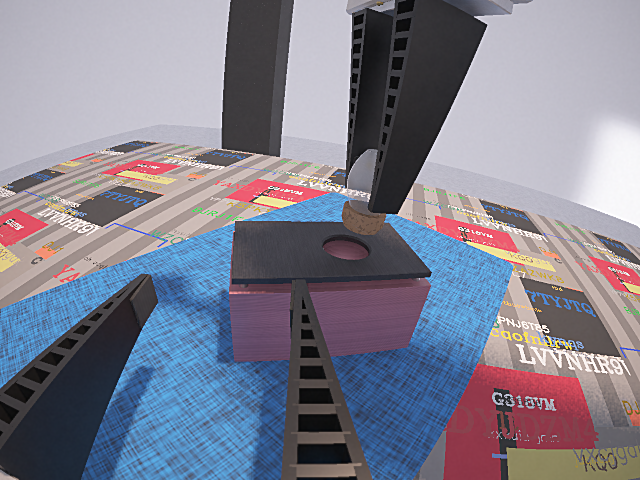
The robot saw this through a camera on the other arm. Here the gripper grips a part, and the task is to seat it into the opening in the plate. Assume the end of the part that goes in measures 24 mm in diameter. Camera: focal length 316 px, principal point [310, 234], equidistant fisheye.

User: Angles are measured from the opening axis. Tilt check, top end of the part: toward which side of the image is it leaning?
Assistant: Right

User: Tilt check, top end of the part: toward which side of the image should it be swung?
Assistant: Left

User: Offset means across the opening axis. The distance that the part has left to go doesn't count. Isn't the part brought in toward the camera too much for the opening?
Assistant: No

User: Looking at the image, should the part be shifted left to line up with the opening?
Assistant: Yes

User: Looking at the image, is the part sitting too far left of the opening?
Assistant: No
